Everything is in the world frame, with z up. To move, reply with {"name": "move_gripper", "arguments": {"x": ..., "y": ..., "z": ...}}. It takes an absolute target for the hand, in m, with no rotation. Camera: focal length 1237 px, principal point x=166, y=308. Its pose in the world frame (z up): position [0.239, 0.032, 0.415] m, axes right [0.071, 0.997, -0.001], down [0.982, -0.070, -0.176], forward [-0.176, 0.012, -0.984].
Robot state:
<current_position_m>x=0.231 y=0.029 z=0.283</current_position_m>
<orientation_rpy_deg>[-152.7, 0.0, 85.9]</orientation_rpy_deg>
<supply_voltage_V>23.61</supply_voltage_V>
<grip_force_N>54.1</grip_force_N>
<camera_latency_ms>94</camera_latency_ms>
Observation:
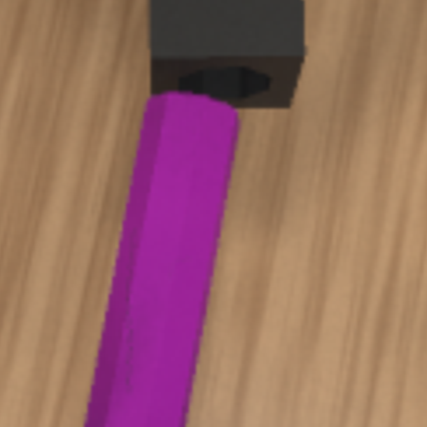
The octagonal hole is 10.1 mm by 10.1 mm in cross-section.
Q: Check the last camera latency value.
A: 94 ms
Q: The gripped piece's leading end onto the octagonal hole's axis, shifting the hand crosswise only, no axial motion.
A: {"name": "move_gripper", "arguments": {"x": 0.231, "y": 0.032, "z": 0.281}}
